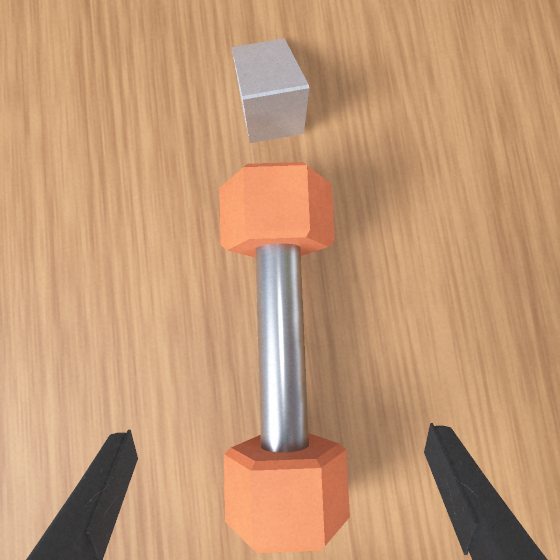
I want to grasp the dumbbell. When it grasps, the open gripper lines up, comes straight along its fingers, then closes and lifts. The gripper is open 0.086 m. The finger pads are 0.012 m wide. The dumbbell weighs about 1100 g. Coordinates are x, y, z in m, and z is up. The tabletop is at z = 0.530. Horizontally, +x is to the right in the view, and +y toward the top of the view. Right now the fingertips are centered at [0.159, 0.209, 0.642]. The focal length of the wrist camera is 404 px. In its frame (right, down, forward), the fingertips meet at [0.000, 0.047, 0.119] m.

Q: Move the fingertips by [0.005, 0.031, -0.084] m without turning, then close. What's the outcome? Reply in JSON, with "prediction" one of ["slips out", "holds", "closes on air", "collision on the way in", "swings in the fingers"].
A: {"prediction": "holds"}
